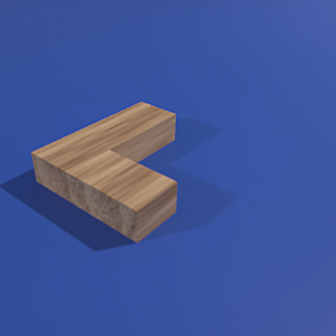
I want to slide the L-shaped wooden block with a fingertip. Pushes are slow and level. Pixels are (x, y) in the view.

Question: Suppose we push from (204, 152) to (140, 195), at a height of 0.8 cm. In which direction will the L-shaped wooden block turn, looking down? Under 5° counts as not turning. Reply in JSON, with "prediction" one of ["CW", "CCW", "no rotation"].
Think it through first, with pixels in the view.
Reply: In the view, it goes mostly left.
The center of mass is at (114, 159).
The push's line passes below the center of mass.
Pushing left, below the center of mass, turns it clockwise.
Answer: {"prediction": "CW"}
